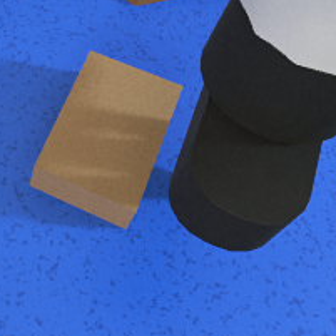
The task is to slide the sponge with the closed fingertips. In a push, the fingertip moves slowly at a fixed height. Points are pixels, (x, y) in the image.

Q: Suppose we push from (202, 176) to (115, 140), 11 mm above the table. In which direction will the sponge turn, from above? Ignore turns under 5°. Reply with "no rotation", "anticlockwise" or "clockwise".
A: no rotation
